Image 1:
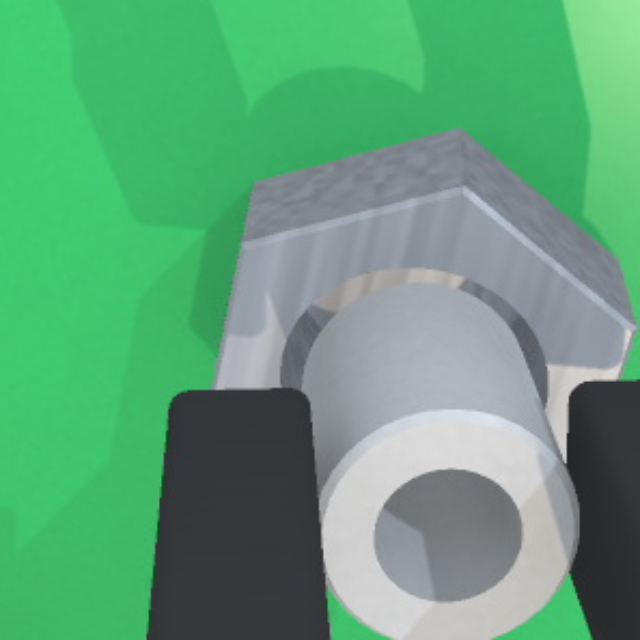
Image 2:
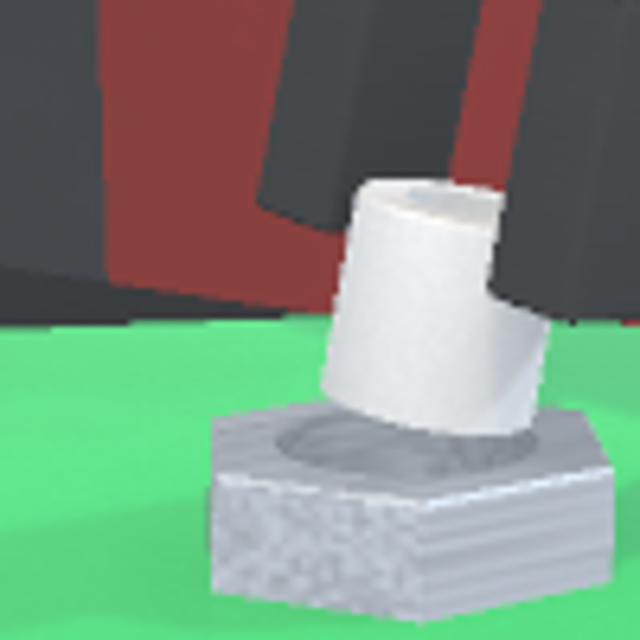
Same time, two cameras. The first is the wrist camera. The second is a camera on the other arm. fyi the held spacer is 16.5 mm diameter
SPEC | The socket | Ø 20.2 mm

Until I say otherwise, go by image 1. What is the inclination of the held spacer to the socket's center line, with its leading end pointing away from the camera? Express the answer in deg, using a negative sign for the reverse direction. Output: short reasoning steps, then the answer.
If it were straight, the held spacer would be seen about 39° from end-on
It's seen about 33° from end-on
Its rear end leans 39 - 33 = 6° nearer to the camera, so its leading end points further from the camera
So: 6
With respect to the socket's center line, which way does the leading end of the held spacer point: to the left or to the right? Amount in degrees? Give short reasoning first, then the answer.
Leading end at [414, 386]
10 mm back along its center line: [434, 475]
If it were straight, that would be at [415, 490]
The difference has a component of 18.8 px to the right
At about 15.35 px/mm, that's 18.8 / 15.35 = 1.2 mm
Its rear end leans asin(1.2 / 10) = 7° that way, so its leading end points to the left
So: 7° left
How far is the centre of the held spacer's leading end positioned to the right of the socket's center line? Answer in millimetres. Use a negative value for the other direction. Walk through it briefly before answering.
Leading end at [414, 386], socket at [413, 383]
Gap along the axis ≈ 2.7 mm
Pushed straight in, it lands at [414, 362]
Its miss has a component of 1.5 px to the right
Scale that way ≈ 13.36 px/mm
Offset = 1.5 / 13.36 = 0.1 mm
So: 0.1
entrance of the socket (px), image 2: [407, 441]
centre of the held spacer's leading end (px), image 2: [426, 402]
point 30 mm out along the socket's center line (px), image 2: [414, 53]
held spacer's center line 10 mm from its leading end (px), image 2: [450, 276]
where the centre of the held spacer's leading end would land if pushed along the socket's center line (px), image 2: [425, 436]
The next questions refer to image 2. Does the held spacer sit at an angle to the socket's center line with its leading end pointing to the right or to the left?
left
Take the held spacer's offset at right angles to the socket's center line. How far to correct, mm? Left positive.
1.4 mm
